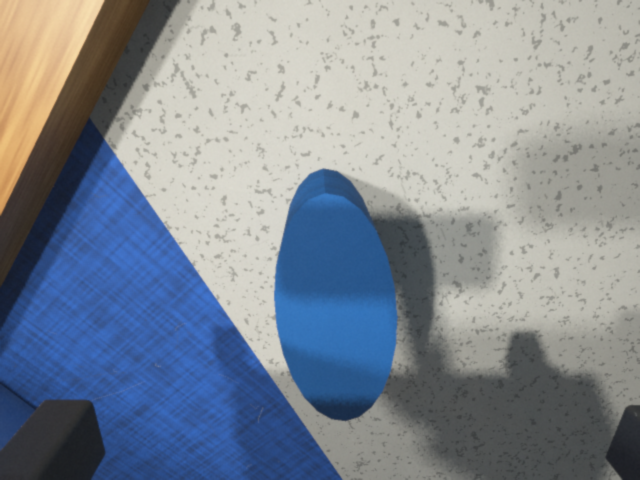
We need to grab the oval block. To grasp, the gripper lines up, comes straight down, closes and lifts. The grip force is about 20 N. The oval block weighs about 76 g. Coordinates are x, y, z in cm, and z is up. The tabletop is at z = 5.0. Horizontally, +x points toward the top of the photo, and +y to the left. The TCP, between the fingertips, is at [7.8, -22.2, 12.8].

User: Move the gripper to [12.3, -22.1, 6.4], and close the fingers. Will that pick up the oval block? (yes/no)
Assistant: no
